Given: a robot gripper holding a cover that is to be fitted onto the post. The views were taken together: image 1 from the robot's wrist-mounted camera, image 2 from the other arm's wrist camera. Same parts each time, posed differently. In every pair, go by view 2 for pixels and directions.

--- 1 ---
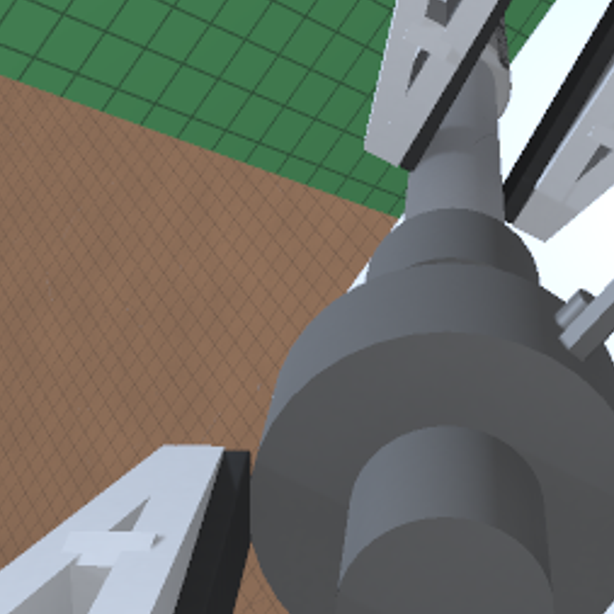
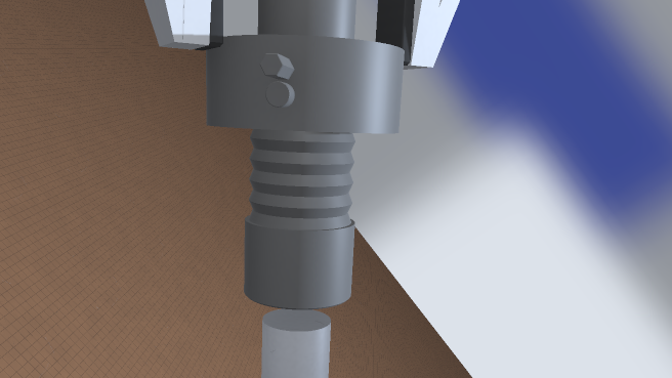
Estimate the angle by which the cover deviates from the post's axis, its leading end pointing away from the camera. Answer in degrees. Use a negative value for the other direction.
0

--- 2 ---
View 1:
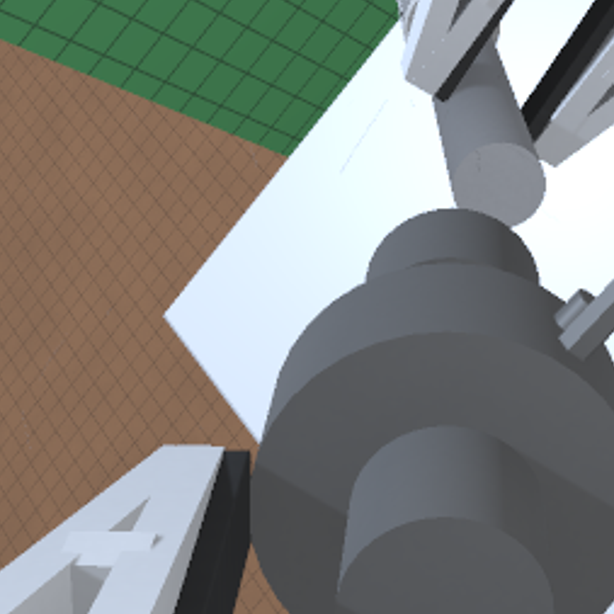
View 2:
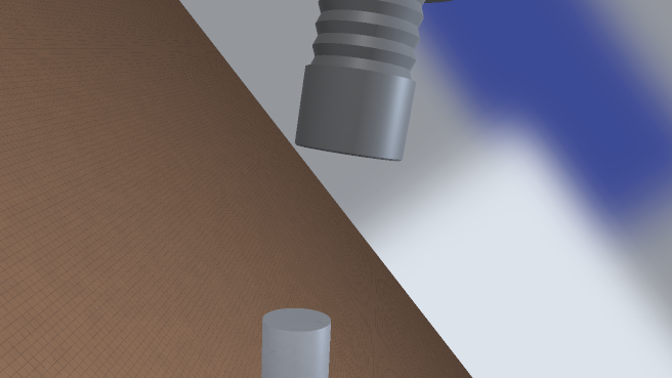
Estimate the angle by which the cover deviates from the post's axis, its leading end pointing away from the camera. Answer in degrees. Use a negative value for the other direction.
-1

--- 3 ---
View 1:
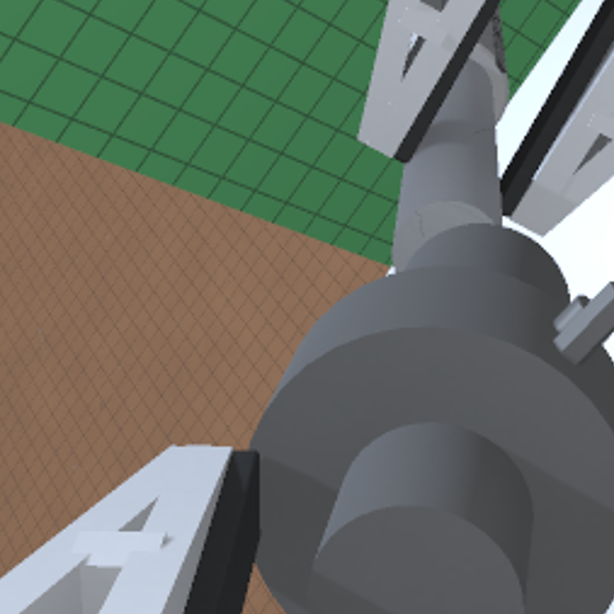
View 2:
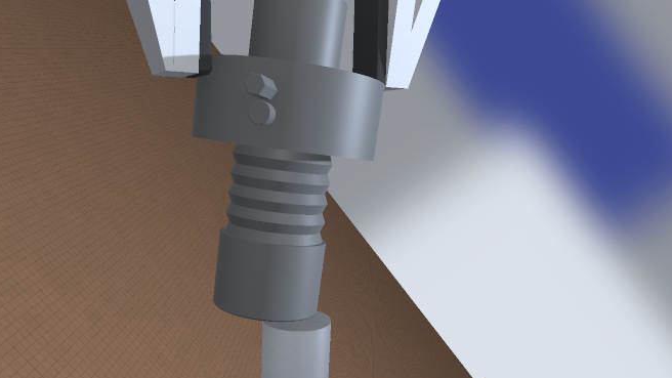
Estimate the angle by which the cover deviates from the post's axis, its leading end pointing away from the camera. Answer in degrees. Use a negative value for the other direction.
-3

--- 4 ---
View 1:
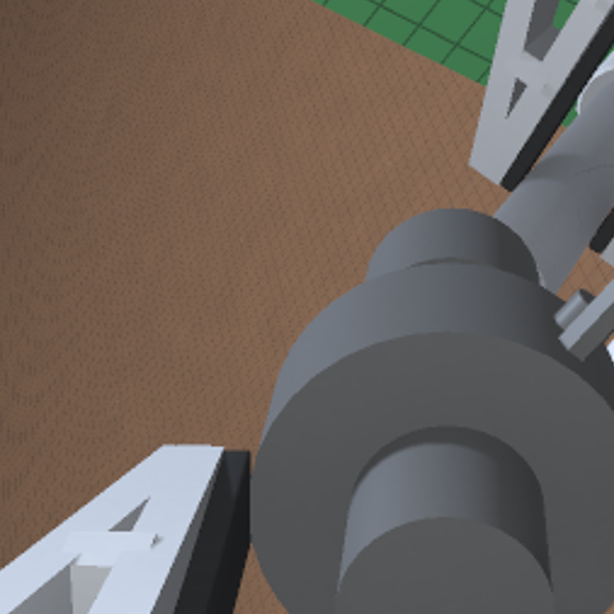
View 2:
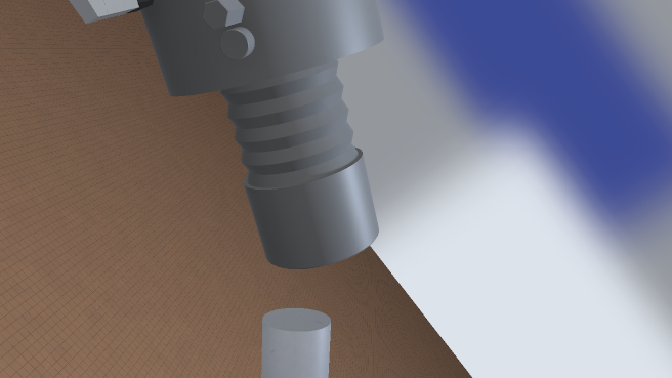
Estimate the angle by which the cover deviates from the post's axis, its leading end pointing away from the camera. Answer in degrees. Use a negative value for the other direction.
11

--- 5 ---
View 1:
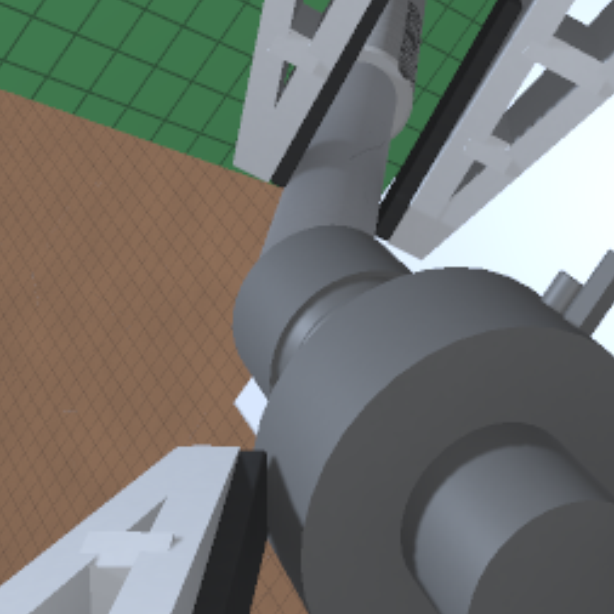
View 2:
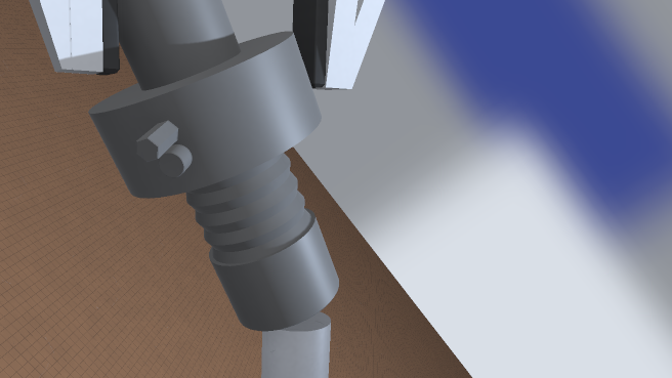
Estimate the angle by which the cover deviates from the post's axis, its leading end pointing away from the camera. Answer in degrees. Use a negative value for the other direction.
13

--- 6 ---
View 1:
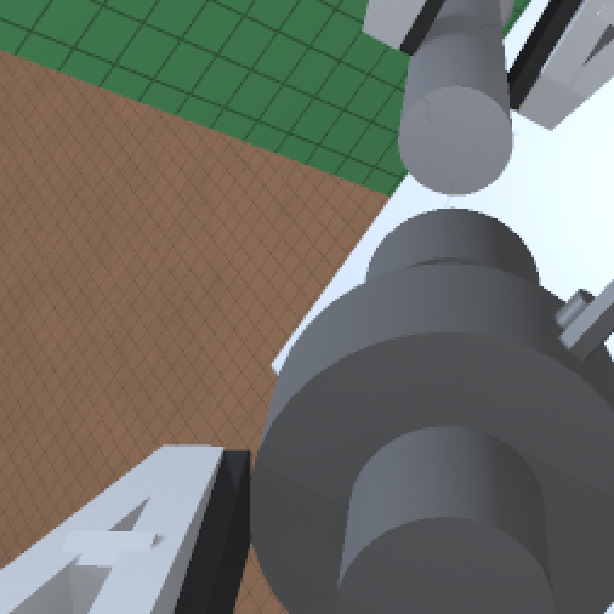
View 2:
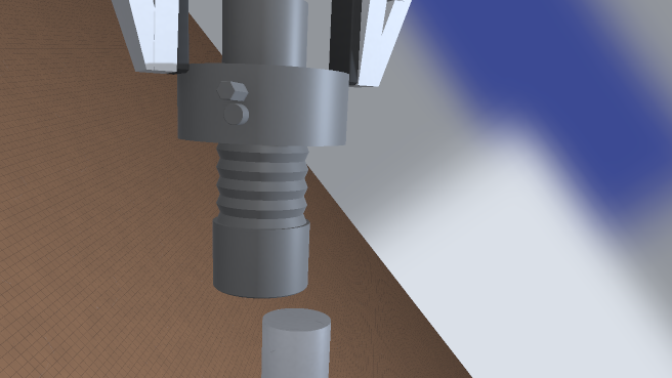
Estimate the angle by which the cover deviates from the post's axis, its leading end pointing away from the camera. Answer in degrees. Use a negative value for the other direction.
0
